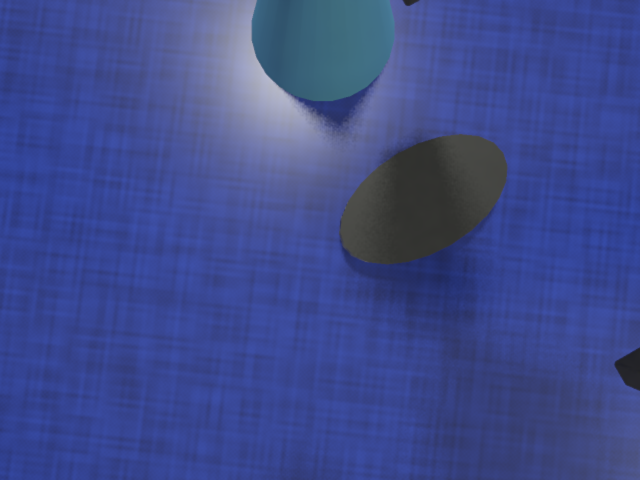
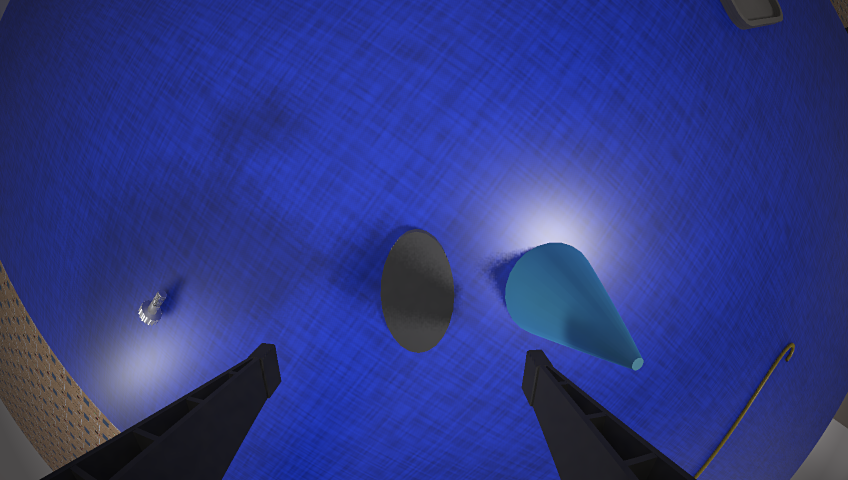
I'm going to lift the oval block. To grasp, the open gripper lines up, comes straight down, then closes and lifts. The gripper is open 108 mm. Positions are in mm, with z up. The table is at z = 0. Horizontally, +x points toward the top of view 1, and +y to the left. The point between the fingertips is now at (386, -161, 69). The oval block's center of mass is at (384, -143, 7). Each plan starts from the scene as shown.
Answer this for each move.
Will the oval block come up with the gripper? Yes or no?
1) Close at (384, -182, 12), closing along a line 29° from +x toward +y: No
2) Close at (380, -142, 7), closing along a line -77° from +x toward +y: Yes
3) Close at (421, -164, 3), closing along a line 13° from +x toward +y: No
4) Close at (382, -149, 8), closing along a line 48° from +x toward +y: Yes
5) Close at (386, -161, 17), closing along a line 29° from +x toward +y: No
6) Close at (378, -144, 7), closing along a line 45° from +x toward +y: Yes
